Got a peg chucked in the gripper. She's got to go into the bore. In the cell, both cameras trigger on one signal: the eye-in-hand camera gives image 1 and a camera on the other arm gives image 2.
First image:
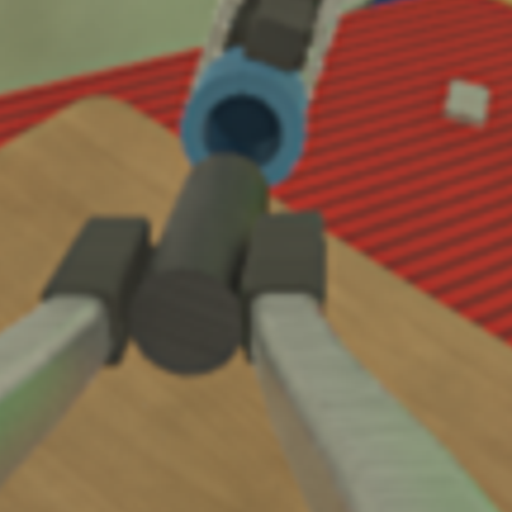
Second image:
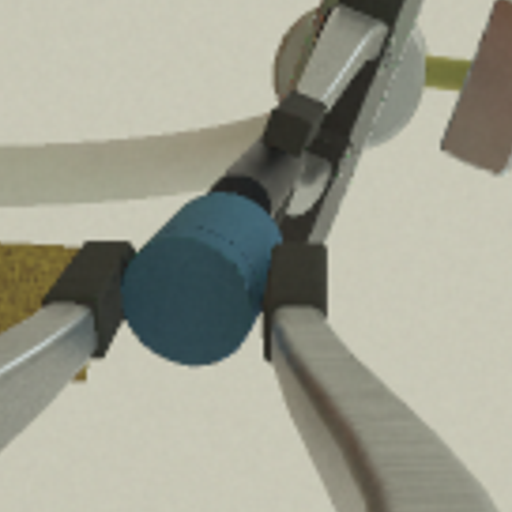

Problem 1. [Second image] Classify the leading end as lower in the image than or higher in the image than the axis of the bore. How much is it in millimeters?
0 mm
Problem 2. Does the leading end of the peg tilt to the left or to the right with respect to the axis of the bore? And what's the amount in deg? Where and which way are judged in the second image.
Right, 1 degree
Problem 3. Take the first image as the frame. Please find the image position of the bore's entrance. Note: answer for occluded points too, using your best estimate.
(242, 133)
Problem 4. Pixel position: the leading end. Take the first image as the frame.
(226, 196)
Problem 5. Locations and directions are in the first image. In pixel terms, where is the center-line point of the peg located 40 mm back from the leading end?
(192, 303)
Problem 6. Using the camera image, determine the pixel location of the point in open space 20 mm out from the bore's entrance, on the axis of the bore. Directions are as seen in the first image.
(233, 166)
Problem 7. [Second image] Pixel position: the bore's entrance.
(224, 251)
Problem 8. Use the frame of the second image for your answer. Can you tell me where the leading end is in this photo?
(238, 207)
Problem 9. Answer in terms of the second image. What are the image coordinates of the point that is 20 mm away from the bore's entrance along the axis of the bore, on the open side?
(250, 216)
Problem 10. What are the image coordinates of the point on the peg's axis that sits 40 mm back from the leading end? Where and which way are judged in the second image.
(275, 161)
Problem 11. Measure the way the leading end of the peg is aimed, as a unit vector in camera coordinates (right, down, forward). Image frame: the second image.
[-0.12, 0.20, -0.97]
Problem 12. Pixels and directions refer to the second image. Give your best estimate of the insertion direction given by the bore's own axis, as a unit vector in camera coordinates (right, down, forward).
[-0.14, 0.22, -0.97]
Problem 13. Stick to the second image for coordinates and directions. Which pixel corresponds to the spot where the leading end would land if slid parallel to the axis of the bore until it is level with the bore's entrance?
(205, 247)
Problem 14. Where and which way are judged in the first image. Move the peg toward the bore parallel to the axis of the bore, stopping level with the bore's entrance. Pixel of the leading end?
(238, 152)
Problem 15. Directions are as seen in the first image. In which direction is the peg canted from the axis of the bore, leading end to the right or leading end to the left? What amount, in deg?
Right, 1 degree
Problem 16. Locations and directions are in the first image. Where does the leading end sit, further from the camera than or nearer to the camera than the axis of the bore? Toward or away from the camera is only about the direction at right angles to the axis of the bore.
Further
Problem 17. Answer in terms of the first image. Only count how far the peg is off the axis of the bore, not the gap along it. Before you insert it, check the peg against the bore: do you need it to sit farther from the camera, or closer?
Closer
